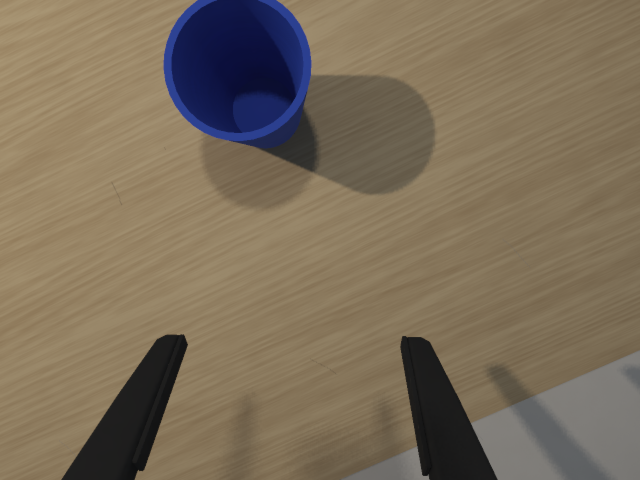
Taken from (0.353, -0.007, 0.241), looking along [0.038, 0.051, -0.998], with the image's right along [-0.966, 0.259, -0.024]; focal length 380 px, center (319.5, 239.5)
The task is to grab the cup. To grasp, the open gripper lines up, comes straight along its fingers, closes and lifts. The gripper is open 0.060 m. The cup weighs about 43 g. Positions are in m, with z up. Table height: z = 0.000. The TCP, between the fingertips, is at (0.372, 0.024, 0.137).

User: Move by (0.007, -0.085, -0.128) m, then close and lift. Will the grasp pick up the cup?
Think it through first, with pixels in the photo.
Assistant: Open fingertips: (215, 140) and (314, 140)
Their height above the table: 0.009 m
Way in: clear.
The fingers overlap it by 0.014 m from their tips.
They only catch its edge, so the first finger pushes it aside.
Answer: No.

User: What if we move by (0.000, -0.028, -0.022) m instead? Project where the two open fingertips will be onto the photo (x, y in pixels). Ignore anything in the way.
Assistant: (187, 239) and (367, 239)
